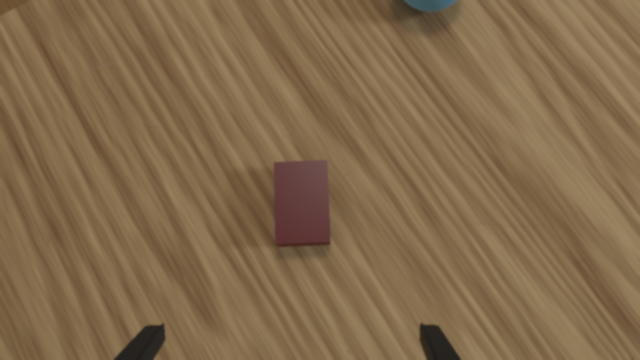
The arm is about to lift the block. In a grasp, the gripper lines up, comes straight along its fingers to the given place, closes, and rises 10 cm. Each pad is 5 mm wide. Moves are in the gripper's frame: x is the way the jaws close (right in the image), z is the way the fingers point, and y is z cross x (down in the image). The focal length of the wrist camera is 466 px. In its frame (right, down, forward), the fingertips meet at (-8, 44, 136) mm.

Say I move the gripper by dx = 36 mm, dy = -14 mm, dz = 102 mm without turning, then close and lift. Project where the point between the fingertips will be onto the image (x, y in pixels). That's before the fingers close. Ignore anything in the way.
(377, 198)

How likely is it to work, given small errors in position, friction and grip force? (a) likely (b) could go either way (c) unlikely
c

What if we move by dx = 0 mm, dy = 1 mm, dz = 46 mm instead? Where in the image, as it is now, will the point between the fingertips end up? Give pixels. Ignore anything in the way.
(300, 270)

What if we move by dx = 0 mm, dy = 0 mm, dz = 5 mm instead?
(292, 323)

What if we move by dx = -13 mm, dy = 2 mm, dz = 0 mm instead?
(248, 338)

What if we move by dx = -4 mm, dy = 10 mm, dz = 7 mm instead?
(282, 349)

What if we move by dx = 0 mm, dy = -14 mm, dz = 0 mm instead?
(290, 286)

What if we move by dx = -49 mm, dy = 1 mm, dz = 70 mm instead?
(191, 249)
